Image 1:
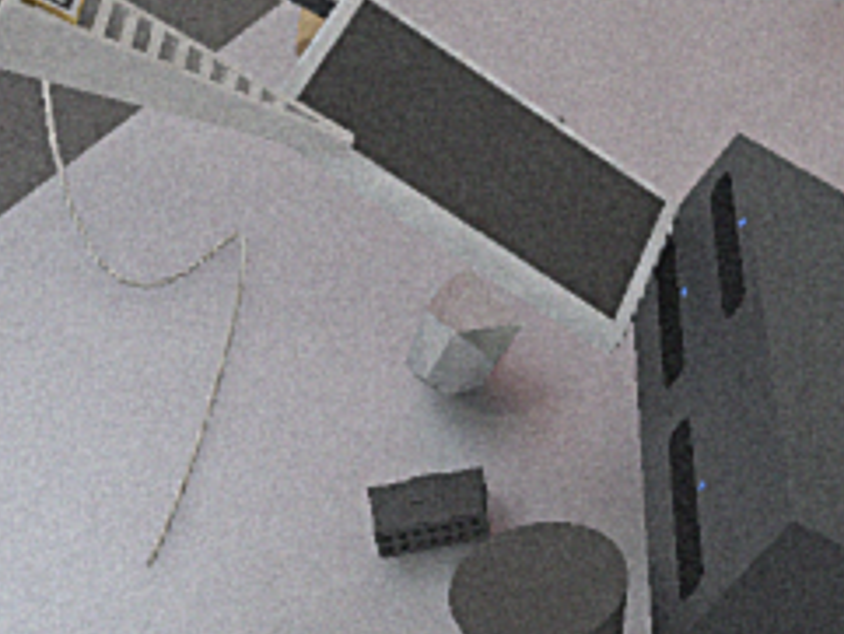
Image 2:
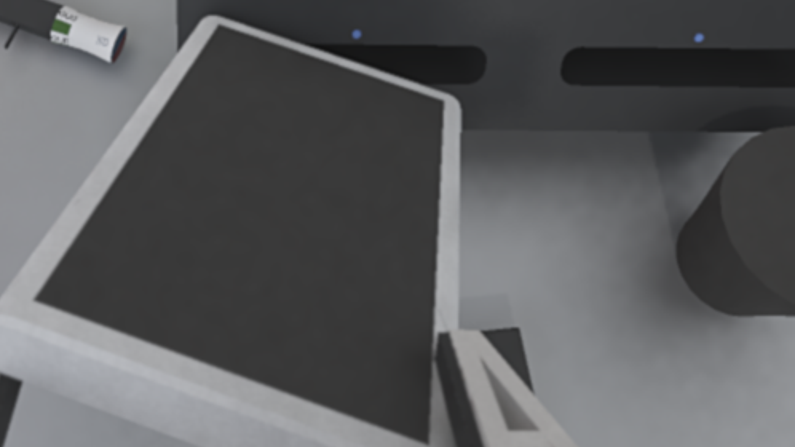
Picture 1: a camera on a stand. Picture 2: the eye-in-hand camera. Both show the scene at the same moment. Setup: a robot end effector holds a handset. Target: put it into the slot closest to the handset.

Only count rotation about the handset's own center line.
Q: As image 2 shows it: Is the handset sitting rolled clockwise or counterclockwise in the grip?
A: clockwise
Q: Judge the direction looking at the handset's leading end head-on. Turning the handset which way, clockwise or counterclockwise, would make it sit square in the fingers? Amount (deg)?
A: clockwise, 14°
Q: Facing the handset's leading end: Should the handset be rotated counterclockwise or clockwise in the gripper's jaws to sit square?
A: clockwise
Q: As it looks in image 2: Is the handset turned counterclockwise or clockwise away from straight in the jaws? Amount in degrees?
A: clockwise, 14°
